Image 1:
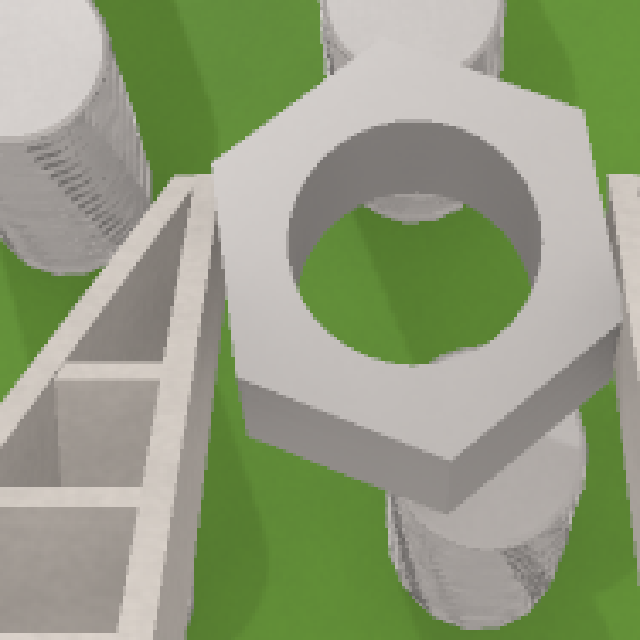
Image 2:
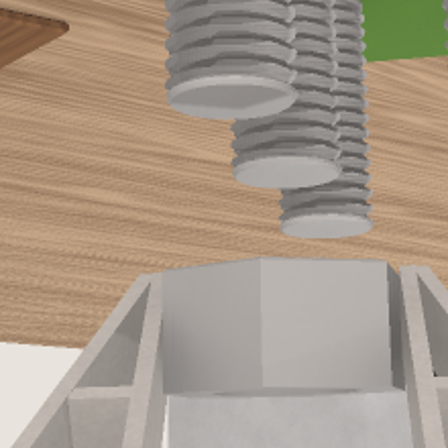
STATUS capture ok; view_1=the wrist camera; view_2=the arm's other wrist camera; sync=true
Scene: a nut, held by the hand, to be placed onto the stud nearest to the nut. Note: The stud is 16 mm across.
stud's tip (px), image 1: (486,444)
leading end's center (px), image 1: (414,306)
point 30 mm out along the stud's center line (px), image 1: (497,345)
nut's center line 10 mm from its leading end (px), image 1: (414,258)
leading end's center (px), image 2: (284,271)
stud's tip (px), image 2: (231,102)
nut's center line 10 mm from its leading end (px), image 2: (286,360)
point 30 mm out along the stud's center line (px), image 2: (235,363)
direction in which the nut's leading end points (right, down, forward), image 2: [-0.02, -0.95, 0.31]
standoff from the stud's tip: 19 mm
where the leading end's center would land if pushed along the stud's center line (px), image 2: (279,114)
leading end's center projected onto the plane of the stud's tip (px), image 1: (414,372)
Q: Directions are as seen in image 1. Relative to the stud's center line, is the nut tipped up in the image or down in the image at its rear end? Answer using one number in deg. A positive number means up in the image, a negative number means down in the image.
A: 4
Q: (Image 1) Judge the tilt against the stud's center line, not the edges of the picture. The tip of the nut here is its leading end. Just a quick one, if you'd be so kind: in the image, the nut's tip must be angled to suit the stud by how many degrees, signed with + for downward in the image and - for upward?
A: -4°
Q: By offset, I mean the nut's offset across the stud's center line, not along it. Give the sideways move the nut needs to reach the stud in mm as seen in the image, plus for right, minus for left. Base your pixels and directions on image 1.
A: +6 mm
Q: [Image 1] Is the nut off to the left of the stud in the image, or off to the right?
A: It's off to the left.
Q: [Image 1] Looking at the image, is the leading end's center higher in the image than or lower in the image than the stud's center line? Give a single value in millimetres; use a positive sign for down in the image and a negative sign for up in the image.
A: -6
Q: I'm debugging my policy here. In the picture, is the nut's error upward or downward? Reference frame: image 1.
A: Upward
